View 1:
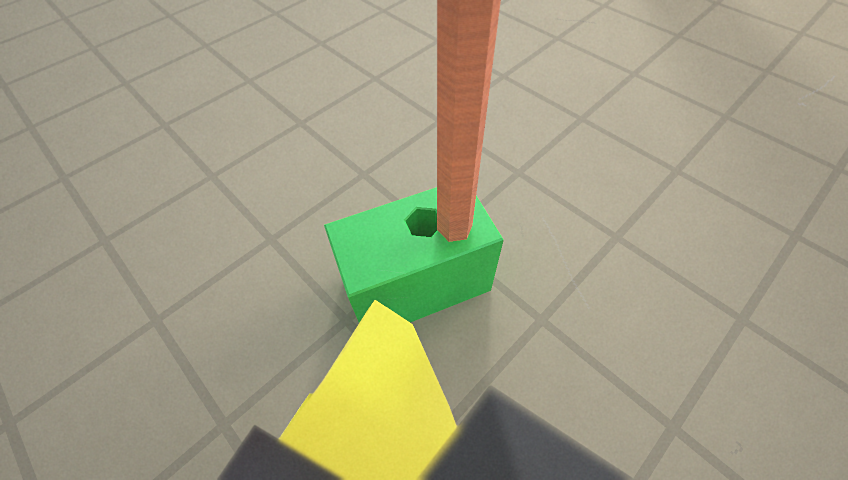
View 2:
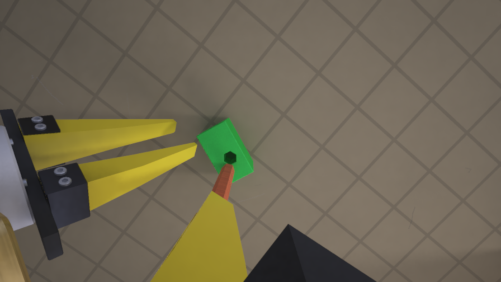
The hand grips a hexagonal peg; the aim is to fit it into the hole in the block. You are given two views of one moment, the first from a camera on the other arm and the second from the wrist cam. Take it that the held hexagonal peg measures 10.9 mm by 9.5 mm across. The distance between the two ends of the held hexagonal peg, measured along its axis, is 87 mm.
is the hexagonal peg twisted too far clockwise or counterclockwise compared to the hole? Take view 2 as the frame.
counterclockwise

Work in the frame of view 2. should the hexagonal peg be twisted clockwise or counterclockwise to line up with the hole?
clockwise

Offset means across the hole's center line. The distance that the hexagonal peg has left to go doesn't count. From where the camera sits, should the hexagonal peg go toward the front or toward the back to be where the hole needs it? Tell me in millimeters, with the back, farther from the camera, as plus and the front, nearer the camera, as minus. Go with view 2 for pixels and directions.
-9.7 mm

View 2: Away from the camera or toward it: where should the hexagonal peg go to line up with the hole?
Toward it
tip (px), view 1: (454, 227)
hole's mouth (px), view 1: (423, 221)
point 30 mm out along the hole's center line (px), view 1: (420, 151)
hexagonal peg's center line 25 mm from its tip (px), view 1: (458, 171)
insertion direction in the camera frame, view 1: [0.03, 0.54, 0.84]
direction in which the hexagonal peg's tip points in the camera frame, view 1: [0.03, 0.54, 0.84]
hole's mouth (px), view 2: (229, 158)
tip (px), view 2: (228, 169)
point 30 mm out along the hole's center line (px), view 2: (225, 168)
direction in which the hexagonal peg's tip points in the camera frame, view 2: [0.00, -0.17, 0.99]
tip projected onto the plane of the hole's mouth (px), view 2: (228, 169)
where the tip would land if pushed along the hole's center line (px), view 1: (454, 228)
